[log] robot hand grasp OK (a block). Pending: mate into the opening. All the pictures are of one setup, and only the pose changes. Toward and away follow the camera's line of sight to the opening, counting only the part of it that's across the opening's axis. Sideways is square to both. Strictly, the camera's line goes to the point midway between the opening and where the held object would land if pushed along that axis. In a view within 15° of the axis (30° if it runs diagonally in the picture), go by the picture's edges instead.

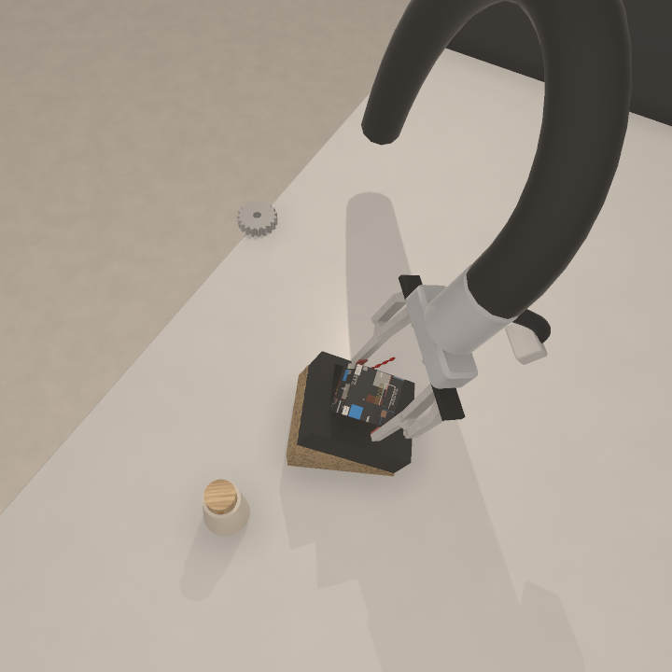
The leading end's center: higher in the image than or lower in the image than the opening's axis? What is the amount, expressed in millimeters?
4 mm lower
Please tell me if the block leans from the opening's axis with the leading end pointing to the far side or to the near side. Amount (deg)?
27 degrees to the far side
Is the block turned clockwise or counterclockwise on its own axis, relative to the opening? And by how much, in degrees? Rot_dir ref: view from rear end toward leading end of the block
1 degree clockwise
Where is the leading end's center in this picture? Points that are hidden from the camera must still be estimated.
(359, 394)
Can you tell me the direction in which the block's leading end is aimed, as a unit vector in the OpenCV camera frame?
[-0.24, 0.02, 0.97]

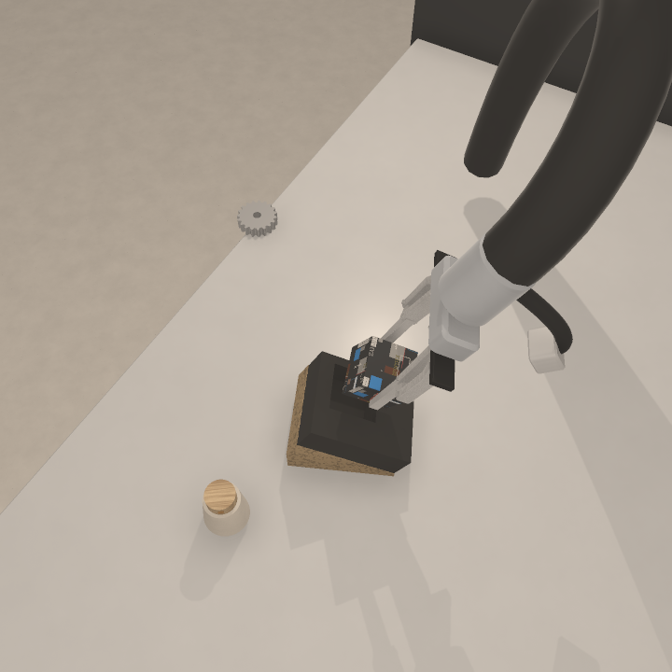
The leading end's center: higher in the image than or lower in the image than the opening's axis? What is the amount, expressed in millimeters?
2 mm higher
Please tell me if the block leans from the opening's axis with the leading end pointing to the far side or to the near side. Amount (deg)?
12 degrees to the far side
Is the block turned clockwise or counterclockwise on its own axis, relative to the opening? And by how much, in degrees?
0 degrees
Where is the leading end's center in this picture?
(368, 377)
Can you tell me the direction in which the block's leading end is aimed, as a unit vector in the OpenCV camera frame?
[-0.39, 0.23, 0.89]

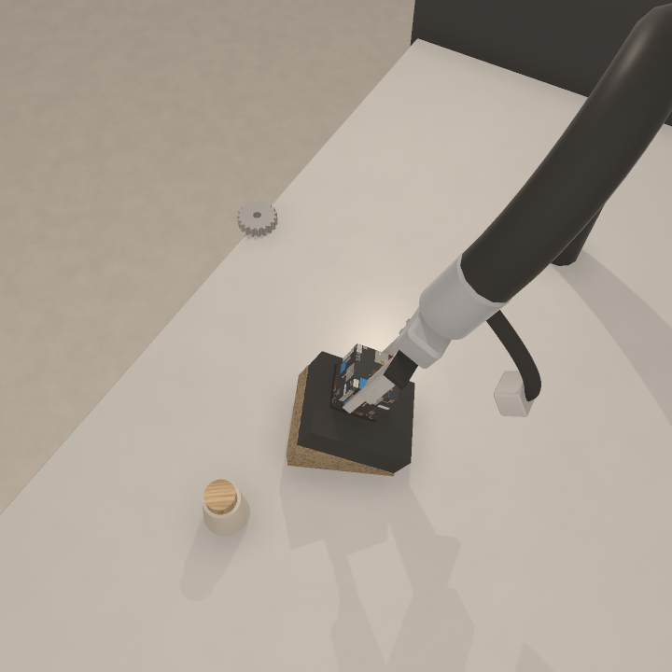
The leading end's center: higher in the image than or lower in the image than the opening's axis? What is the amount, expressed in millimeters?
0 mm
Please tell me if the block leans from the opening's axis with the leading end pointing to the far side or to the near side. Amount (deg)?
1 degree to the near side
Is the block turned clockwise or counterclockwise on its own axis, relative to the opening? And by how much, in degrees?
0 degrees
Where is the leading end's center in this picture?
(355, 392)
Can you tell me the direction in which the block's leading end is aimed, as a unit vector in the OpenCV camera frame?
[-0.43, 0.46, 0.77]

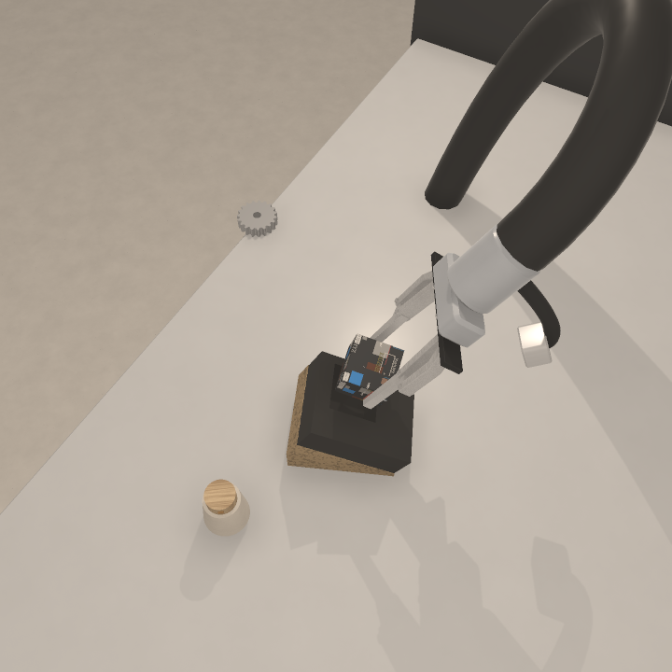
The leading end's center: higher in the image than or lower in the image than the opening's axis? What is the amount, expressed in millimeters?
6 mm higher
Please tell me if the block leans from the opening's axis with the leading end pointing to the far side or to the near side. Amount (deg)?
21 degrees to the far side
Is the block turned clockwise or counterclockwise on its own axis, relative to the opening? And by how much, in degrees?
7 degrees clockwise
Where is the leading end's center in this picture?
(364, 376)
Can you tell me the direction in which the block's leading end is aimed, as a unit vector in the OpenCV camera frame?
[-0.16, 0.28, 0.95]

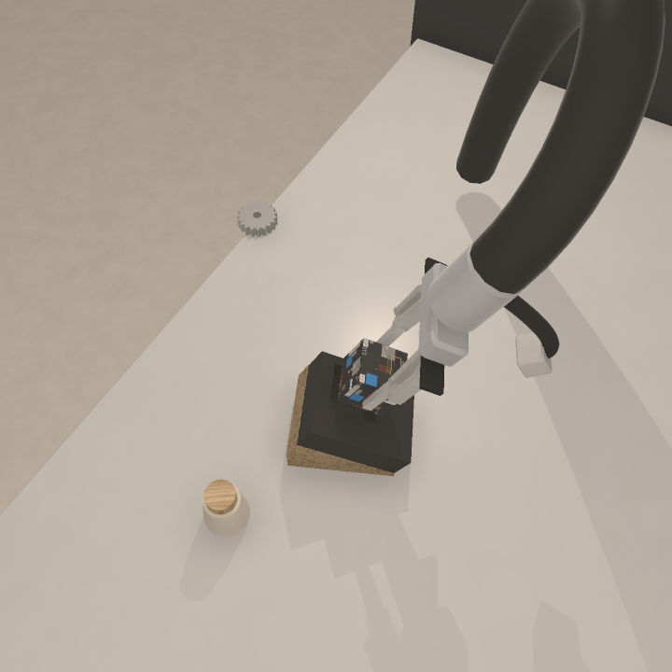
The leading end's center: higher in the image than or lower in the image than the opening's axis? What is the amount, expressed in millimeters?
0 mm
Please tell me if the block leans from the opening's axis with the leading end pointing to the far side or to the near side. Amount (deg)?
0 degrees
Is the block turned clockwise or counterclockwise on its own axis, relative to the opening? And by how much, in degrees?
0 degrees
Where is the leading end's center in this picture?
(361, 387)
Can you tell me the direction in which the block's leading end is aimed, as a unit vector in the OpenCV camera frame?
[-0.43, 0.45, 0.78]

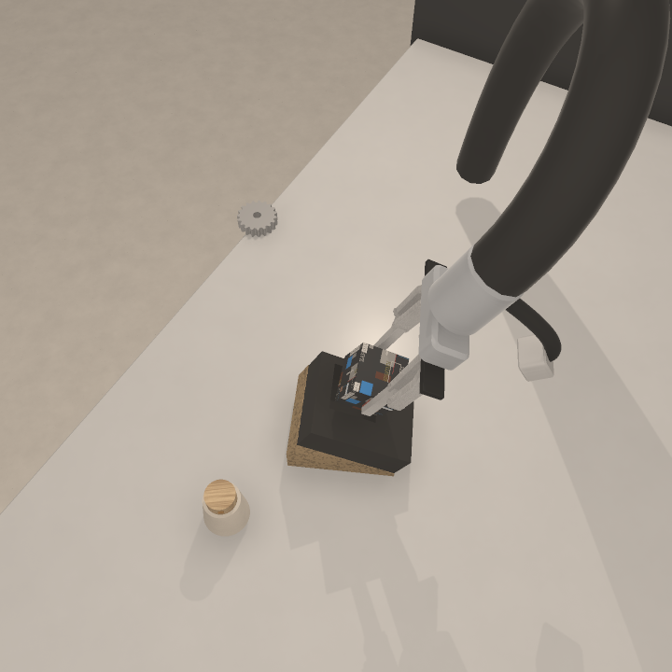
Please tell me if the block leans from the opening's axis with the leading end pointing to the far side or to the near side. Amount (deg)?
11 degrees to the far side
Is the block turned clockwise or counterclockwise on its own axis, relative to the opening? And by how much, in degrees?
2 degrees clockwise
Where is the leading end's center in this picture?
(361, 386)
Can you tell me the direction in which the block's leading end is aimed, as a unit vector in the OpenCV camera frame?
[-0.36, 0.30, 0.88]

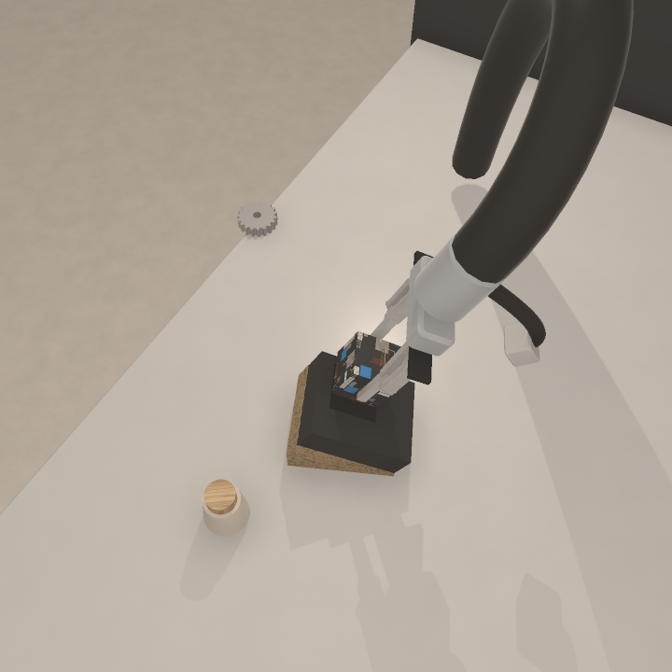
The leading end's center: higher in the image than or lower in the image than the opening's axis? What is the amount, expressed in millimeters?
9 mm higher
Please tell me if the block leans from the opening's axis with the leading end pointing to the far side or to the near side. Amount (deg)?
0 degrees
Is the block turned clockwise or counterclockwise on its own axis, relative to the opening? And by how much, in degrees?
0 degrees
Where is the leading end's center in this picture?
(356, 379)
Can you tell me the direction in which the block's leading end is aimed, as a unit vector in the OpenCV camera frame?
[-0.43, 0.45, 0.78]

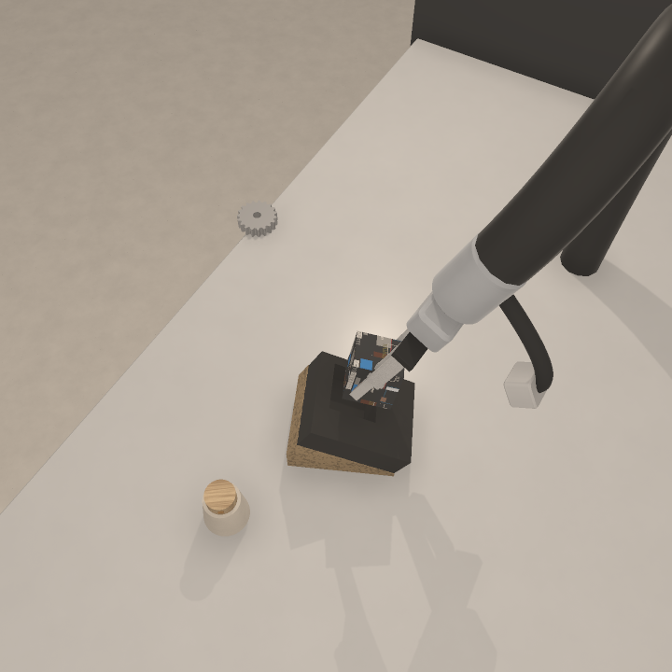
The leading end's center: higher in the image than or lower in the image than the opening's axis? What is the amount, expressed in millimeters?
3 mm lower
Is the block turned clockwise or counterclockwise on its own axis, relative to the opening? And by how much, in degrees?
4 degrees clockwise
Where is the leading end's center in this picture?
(367, 386)
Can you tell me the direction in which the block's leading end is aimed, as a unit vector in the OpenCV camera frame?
[-0.22, 0.69, 0.69]
